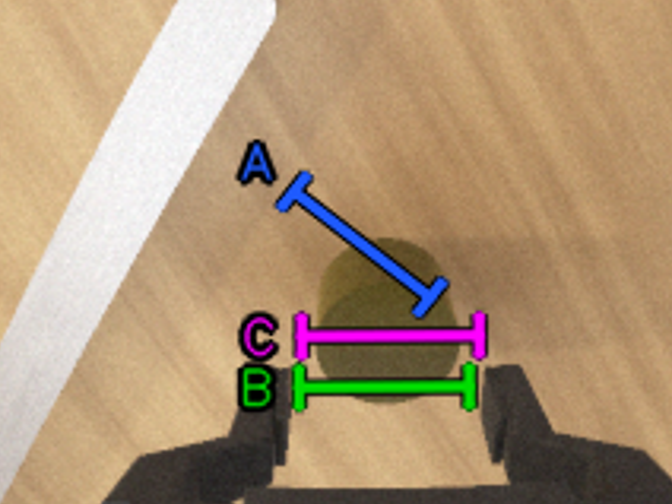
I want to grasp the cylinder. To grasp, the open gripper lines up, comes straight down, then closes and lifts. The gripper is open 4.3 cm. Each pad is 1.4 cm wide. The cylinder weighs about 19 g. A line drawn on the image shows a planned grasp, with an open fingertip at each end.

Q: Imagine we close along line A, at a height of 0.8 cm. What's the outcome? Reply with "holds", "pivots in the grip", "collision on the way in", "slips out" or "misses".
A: collision on the way in
